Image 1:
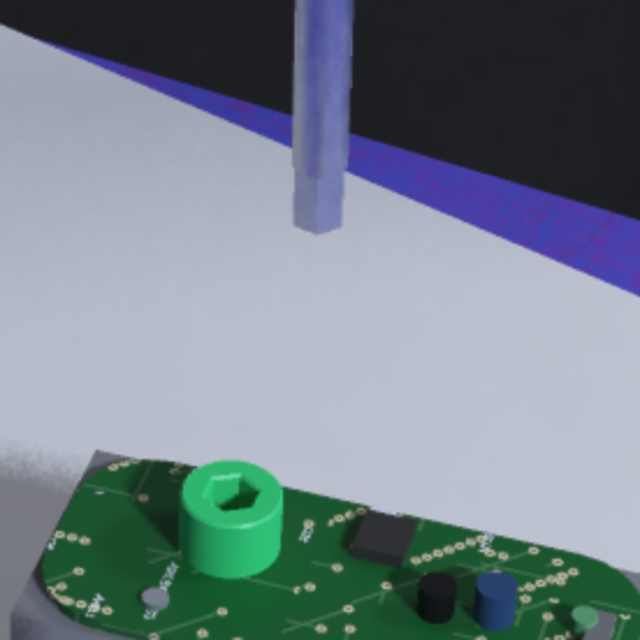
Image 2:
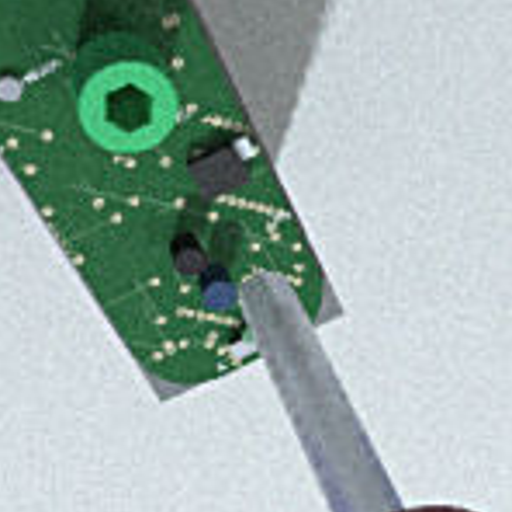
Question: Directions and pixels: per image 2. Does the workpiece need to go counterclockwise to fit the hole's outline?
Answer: No

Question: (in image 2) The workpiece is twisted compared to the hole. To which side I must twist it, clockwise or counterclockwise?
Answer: Clockwise

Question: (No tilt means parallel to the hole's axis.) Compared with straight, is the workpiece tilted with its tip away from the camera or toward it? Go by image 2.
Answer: It's tilted with its tip away from the camera.

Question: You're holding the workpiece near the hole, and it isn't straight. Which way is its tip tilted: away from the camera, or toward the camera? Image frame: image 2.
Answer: away

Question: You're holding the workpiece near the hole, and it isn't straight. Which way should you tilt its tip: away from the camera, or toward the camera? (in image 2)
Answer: toward

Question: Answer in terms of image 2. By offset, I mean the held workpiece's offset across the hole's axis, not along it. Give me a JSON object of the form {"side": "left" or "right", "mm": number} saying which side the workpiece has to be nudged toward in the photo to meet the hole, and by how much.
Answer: {"side": "left", "mm": 9}

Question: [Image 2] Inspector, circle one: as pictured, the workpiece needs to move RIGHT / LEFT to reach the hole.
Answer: Left

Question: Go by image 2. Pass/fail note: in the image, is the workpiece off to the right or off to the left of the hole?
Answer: Off to the right

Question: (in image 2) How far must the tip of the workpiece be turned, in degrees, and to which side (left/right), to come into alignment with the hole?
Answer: 2 degrees, right

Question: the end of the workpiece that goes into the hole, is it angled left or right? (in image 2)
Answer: left

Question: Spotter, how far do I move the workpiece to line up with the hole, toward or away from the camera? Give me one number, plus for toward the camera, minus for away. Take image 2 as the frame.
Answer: +8 mm
